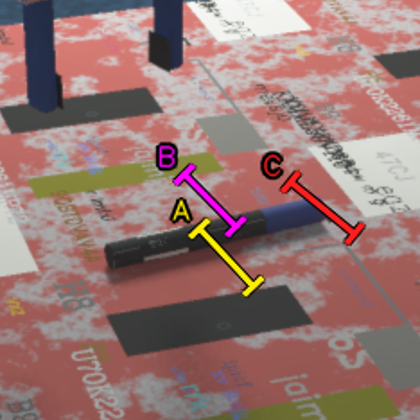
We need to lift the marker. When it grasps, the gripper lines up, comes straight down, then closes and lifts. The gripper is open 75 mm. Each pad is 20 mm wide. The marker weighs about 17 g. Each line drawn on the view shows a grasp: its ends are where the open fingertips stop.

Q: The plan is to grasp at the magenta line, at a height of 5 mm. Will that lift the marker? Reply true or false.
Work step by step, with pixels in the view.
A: Open fingertips: [184, 174] and [235, 226]
Way in: a finger hits the marker at [247, 214].
Answer: false
